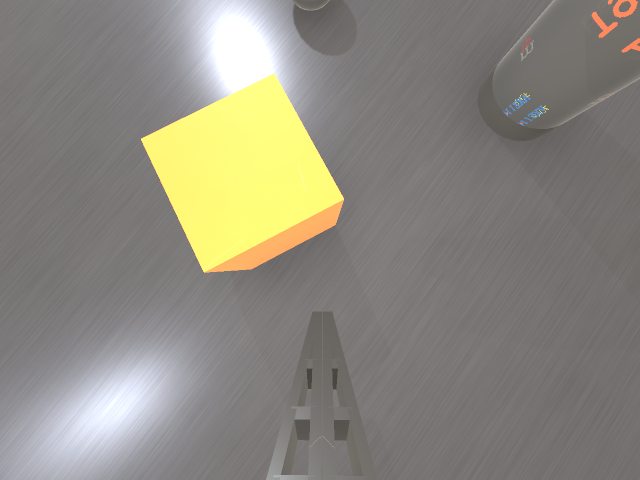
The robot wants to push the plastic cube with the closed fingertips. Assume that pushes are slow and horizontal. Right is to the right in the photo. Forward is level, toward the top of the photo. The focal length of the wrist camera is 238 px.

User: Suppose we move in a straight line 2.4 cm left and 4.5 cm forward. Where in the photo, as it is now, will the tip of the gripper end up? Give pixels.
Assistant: [272, 222]

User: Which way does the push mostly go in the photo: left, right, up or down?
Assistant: up

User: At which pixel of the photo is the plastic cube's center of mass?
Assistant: [260, 191]

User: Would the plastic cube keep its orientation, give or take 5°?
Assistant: Yes

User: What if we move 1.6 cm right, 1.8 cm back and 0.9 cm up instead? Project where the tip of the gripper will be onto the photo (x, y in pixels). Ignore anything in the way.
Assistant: [361, 371]

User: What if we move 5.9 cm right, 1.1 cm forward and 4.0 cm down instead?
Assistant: [418, 286]

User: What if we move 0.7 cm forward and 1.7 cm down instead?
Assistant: [322, 299]

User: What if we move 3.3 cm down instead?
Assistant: [322, 307]

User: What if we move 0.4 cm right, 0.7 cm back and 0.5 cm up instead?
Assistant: [331, 338]

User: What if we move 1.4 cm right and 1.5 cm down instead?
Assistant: [350, 313]
